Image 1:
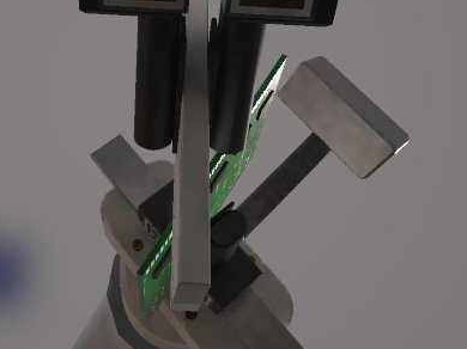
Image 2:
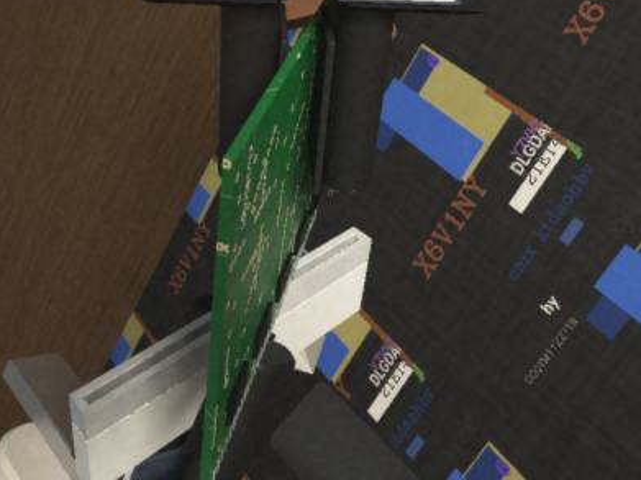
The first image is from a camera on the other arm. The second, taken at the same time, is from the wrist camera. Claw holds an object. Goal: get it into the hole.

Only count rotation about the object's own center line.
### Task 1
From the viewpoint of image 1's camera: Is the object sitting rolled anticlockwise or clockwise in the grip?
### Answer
anticlockwise
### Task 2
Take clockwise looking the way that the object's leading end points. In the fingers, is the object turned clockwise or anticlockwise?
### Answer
clockwise
